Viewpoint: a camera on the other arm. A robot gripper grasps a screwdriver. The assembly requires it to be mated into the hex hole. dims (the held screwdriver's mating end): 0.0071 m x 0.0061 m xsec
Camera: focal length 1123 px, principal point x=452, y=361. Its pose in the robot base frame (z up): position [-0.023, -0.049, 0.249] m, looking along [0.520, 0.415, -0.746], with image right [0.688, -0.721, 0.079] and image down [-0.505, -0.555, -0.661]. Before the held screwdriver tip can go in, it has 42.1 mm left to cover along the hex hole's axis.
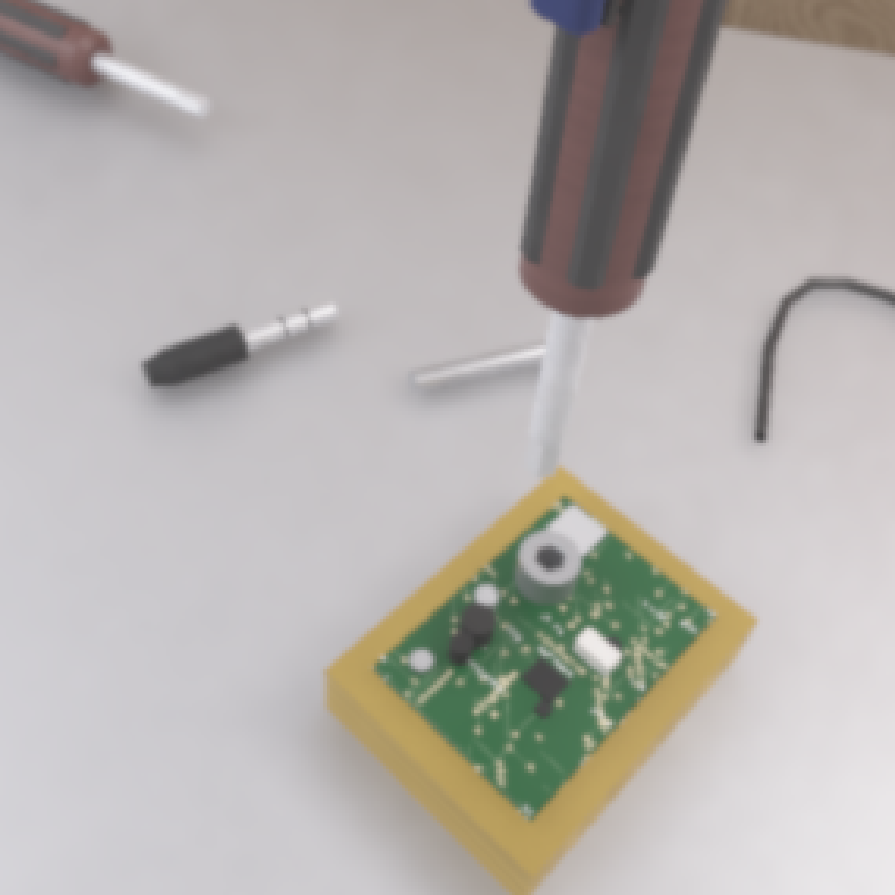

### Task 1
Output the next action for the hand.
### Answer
Swing the screwdriver's upper end 3° to the near side, pivoting on its lower end. Roll it 2° counterclockwise, as seen from its upper end. Shift the screwdriver 0.007 m right and 0.008 m to the far side. Then slide it straight in.

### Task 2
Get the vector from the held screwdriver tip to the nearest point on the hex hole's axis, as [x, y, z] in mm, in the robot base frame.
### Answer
[9.9, -2.3, 0.0]

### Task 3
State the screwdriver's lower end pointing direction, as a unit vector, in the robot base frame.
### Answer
[-0.04, -0.04, -1.00]

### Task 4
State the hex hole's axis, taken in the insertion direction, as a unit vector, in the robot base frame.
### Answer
[0.00, 0.00, -1.00]

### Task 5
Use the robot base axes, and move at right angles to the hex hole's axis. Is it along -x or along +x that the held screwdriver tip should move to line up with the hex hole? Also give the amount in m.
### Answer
0.010 m +x

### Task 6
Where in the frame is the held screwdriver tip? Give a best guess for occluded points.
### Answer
x=540, y=466

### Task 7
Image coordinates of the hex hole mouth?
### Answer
x=550, y=556

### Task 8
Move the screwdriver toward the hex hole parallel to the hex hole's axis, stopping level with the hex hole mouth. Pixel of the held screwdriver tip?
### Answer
x=514, y=576

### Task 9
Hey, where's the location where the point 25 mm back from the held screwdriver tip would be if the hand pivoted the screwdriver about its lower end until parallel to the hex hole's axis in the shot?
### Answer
x=559, y=383

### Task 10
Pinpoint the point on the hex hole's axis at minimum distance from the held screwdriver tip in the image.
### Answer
x=581, y=445
